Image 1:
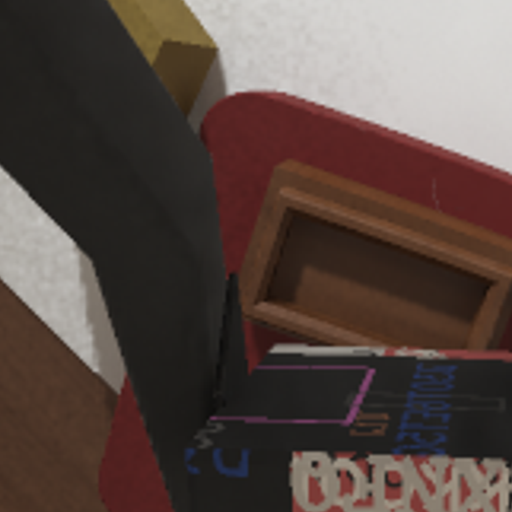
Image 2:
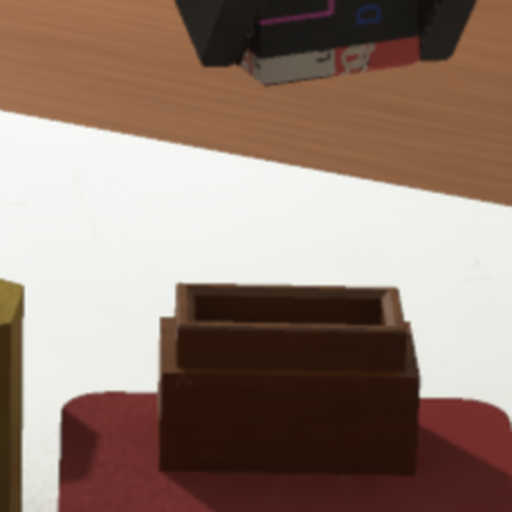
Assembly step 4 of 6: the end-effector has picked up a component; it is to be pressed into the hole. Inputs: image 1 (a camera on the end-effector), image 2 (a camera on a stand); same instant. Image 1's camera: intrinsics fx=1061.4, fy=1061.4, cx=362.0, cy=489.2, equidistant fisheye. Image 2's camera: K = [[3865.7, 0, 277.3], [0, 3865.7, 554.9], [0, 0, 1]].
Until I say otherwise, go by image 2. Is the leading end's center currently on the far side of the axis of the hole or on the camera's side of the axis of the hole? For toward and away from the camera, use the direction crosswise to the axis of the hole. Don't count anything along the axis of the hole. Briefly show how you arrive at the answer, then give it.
Leading end at (329, 68), hole at (289, 305)
Gap along the axis ≈ 33.7 mm
Pushed straight in, it lands at (319, 308)
Its miss has a component of 1.9 px towards the camera
Scale that way ≈ 2.7 px/mm
Offset = 1.9 / 2.7 = 0.7 mm
=> camera's side

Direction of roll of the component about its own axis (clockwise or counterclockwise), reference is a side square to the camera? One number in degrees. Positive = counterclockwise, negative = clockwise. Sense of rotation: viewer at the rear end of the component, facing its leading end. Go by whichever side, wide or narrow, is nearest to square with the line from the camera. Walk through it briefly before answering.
Across its leading end, its midline runs from (256, 79) to (402, 58)
Square to the camera, that would run from (250, 70) to (408, 67)
So it's rolled about 22° counterclockwise
=> 22

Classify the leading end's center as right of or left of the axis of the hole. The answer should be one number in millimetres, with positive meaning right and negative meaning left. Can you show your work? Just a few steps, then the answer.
Leading end at (329, 68), hole at (289, 305)
Gap along the axis ≈ 33.7 mm
Pushed straight in, it lands at (319, 308)
Its miss has a component of 29.2 px right
Scale that way ≈ 7.42 px/mm
Offset = 29.2 / 7.42 = 3.9 mm
=> 3.9

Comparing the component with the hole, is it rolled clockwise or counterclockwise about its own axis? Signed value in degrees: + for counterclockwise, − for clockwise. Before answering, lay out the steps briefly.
Across its leading end, its midline runs from (256, 79) to (402, 58)
Matched to the hole, that would run from (250, 71) to (408, 66)
So it's rolled about 19° counterclockwise
=> 19
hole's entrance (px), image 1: (375, 294)
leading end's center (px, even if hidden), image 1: (395, 388)
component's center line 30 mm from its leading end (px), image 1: (356, 505)
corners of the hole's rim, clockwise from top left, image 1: (291, 216), (490, 287), (457, 372), (262, 303)
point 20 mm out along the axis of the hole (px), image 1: (367, 331)
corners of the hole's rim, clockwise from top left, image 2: (193, 288), (382, 291), (387, 323), (195, 319)
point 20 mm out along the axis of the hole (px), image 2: (295, 164)
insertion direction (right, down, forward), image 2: [-0.04, 0.91, 0.42]
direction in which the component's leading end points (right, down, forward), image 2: [0.02, 0.91, 0.42]
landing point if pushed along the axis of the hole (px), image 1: (402, 312)
